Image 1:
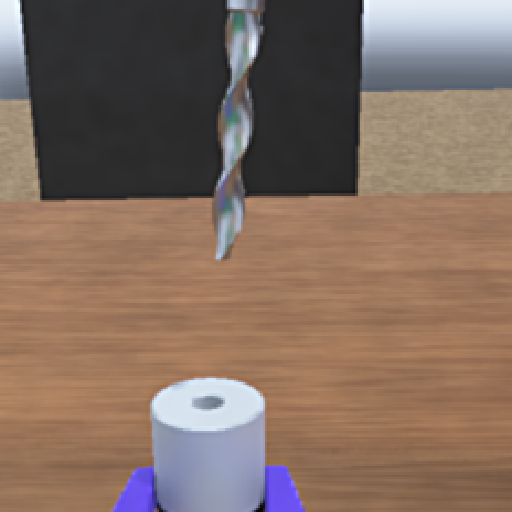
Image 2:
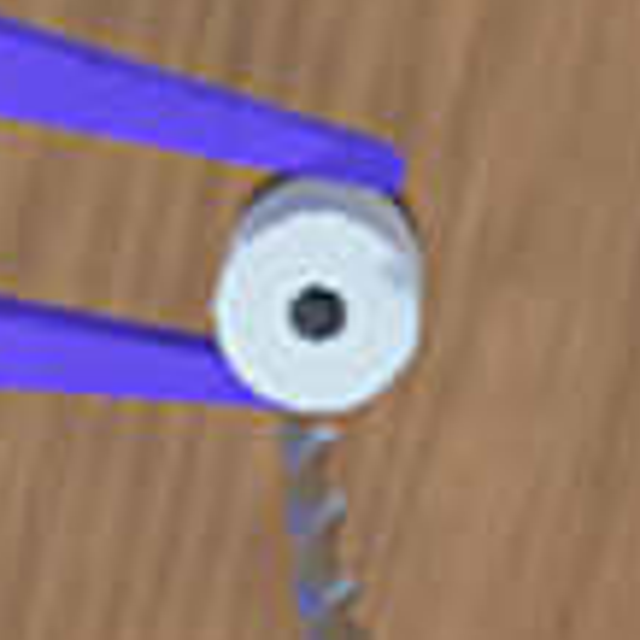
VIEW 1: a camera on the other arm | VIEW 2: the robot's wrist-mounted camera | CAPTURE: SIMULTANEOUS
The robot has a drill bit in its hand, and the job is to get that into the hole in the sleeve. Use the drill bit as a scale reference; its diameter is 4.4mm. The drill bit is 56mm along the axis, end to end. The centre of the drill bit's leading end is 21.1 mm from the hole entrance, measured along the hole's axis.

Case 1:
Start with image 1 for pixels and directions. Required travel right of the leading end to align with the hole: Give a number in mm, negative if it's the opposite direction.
-3
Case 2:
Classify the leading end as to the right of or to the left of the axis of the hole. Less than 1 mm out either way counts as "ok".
right
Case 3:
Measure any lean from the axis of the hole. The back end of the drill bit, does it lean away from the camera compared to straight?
Yes
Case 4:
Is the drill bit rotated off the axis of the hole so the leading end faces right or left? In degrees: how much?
left, 6°
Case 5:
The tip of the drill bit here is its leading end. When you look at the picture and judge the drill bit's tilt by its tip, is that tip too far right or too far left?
The tip is too far left.
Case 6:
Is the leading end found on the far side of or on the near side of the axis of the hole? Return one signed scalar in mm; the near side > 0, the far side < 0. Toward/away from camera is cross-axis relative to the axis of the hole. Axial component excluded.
-1
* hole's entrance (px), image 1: (207,401)
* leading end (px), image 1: (223,257)
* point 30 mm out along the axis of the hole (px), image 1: (200,194)
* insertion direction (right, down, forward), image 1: [0.03, 0.91, 0.41]
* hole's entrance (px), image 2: (317,314)
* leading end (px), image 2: (309,430)
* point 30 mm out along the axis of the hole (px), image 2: (301,427)
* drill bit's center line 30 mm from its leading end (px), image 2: (335,636)
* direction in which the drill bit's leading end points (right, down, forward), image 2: [-0.10, -0.42, 0.90]
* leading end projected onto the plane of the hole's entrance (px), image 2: (320,351)
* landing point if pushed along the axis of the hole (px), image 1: (227,398)
